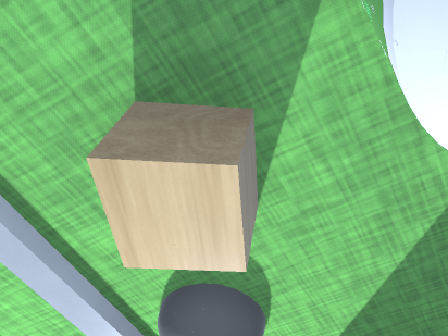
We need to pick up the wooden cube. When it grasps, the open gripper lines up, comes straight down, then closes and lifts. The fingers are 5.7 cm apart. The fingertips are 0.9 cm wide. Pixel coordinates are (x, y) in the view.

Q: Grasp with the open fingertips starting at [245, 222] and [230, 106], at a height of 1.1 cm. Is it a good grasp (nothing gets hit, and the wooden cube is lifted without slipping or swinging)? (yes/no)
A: yes
